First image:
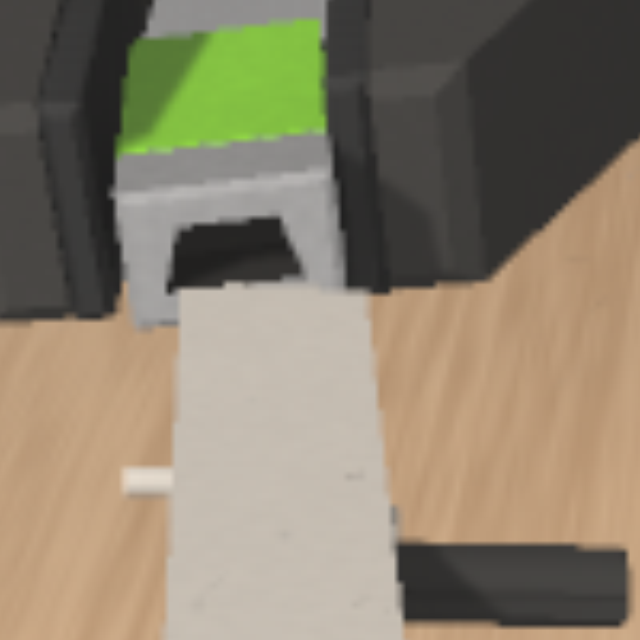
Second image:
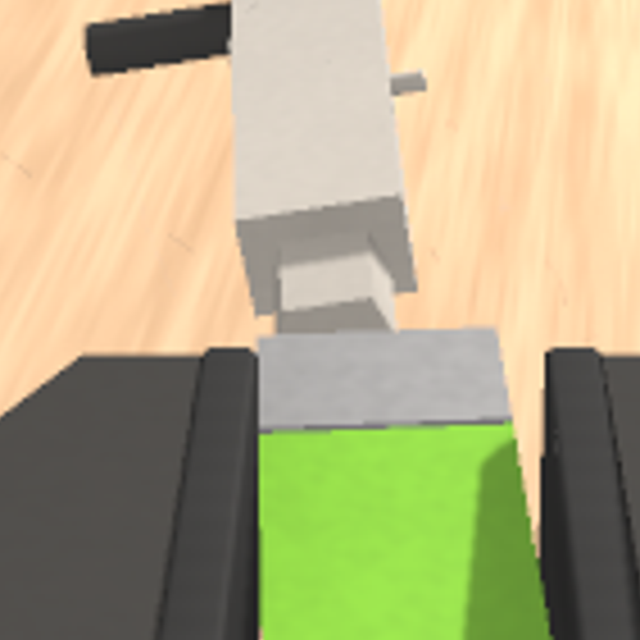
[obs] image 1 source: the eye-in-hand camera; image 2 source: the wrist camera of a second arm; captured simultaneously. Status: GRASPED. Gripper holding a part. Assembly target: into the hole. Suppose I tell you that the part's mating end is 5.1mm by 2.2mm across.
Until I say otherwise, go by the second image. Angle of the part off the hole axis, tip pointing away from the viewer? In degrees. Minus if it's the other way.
0

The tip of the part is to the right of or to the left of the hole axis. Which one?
Left

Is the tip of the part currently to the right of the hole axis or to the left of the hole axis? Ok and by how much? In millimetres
1.5 mm left

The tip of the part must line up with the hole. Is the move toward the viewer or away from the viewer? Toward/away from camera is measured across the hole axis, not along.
Toward

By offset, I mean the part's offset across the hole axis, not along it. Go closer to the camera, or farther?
Closer.

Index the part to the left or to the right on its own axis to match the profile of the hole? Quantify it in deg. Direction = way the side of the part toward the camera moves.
9° right

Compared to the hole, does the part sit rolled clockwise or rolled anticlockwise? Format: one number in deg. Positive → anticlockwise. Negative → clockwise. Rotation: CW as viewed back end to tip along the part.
-9
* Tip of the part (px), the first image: [270, 308]
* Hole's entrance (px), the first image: [231, 253]
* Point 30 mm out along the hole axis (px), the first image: [230, 560]
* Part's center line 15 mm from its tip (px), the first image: [274, 455]
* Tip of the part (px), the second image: [332, 324]
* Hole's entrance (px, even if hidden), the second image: [375, 386]
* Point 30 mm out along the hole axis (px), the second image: [339, 4]
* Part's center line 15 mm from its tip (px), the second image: [318, 125]
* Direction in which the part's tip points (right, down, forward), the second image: [0.07, 0.55, -0.84]
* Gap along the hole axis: 5.0 mm
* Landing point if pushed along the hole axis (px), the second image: [337, 403]
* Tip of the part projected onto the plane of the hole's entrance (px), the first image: [269, 266]

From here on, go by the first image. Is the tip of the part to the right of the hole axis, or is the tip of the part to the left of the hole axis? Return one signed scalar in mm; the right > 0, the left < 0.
1.6

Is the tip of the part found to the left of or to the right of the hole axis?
Right
